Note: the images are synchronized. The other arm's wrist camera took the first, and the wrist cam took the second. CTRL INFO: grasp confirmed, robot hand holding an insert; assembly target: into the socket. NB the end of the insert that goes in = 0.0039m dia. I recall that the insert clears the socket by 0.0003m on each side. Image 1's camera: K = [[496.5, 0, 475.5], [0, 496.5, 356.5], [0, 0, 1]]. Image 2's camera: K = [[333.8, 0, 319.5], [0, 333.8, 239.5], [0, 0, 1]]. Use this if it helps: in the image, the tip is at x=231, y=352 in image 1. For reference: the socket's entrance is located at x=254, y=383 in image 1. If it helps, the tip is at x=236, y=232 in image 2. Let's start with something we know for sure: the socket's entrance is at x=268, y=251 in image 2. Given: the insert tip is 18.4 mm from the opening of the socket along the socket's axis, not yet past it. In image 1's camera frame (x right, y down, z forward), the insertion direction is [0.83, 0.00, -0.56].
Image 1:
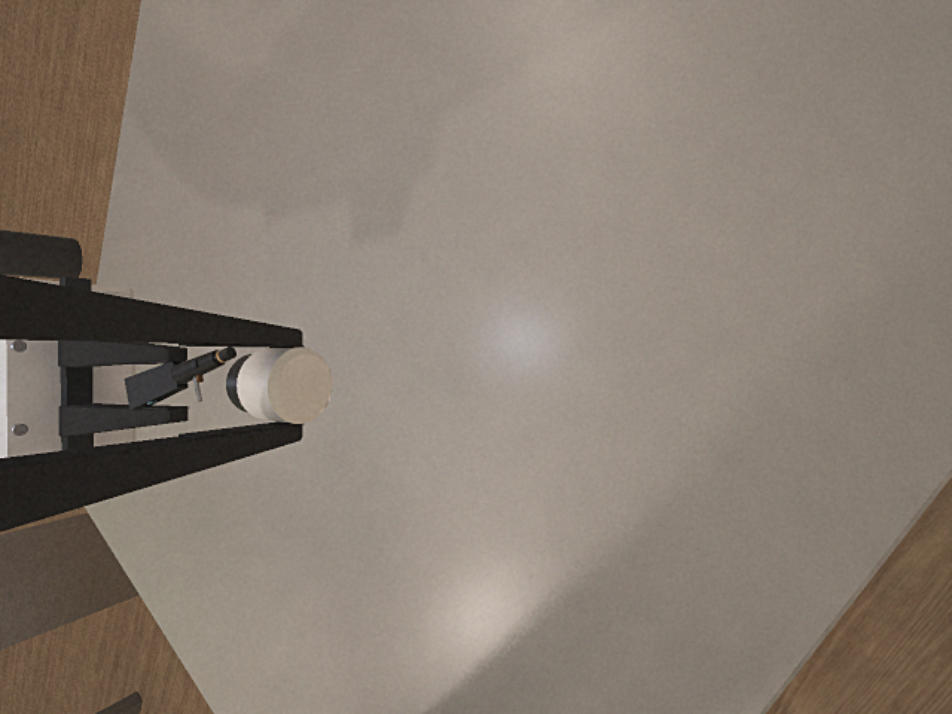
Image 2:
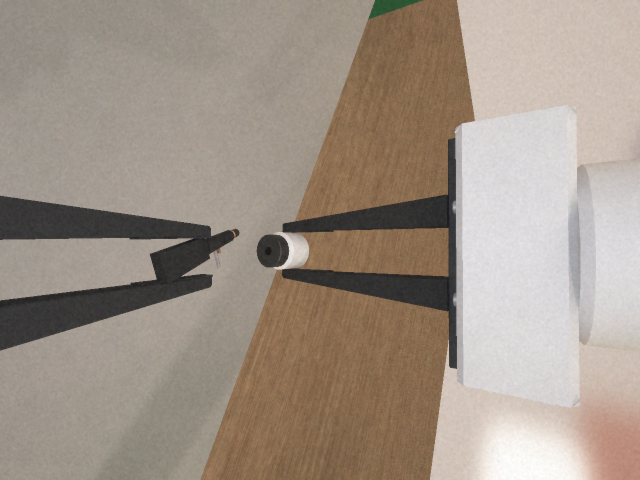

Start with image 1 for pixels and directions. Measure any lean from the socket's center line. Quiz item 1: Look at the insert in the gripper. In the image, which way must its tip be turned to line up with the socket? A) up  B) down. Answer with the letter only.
B
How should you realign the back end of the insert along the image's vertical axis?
Tilt it up
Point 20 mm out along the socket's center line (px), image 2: x=239, y=251
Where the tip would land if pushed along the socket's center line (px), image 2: x=263, y=233
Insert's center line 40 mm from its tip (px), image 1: x=148, y=387
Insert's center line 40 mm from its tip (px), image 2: x=175, y=261
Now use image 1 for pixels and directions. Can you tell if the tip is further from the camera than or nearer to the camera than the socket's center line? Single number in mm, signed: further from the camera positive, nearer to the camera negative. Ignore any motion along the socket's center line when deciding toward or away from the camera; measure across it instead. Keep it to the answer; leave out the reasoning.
3
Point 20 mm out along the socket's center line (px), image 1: x=217, y=381
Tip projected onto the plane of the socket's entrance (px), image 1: x=265, y=352
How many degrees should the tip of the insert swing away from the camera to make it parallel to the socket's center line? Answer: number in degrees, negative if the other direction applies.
-12.3
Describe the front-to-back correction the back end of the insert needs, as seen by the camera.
Leaning away from the camera
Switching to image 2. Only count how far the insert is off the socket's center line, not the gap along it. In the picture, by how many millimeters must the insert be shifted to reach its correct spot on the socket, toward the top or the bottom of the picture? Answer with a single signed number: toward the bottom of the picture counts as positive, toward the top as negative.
+9 mm
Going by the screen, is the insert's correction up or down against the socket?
The correction is down on the screen.
